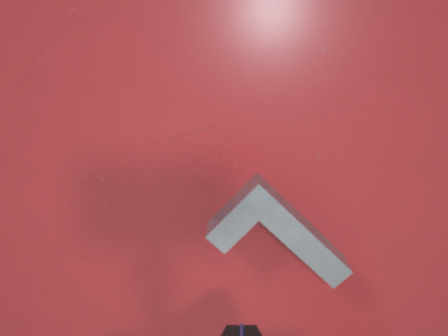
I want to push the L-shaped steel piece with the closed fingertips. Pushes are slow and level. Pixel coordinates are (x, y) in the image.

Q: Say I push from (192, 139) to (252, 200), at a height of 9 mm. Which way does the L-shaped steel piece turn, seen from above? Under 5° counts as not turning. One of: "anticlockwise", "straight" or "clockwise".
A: straight
